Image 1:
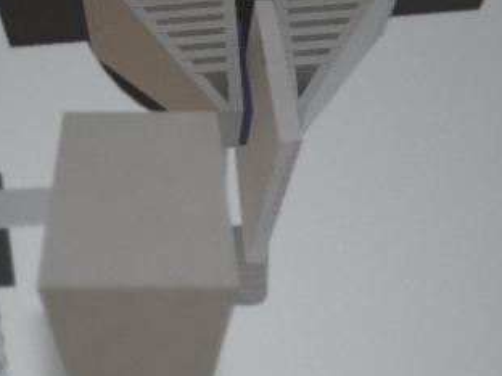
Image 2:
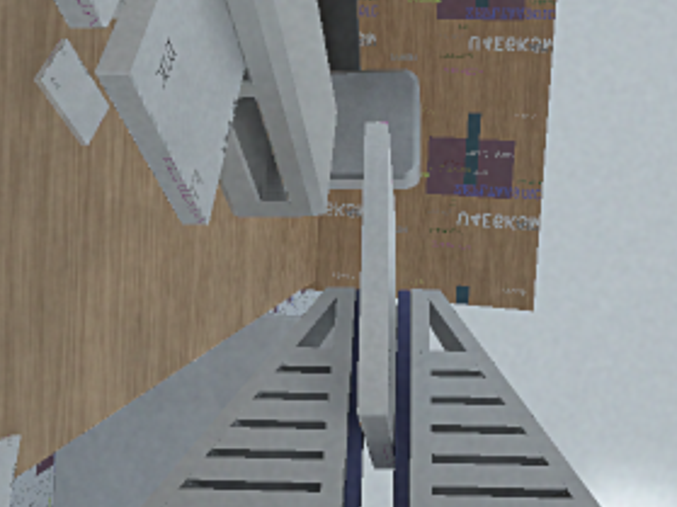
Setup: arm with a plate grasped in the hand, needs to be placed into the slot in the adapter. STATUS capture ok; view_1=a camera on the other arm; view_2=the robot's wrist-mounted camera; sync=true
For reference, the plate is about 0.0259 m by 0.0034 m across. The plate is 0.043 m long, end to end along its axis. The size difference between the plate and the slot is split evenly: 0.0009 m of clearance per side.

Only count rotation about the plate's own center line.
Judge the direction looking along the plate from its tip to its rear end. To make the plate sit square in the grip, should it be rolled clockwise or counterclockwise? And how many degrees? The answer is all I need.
counterclockwise, 3.7°
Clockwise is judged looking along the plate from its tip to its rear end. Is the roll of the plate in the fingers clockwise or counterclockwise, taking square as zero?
clockwise
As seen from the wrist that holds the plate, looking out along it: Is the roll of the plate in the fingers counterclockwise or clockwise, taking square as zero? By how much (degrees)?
counterclockwise, 3.7°
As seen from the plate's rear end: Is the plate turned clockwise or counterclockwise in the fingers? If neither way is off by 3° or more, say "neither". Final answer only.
counterclockwise
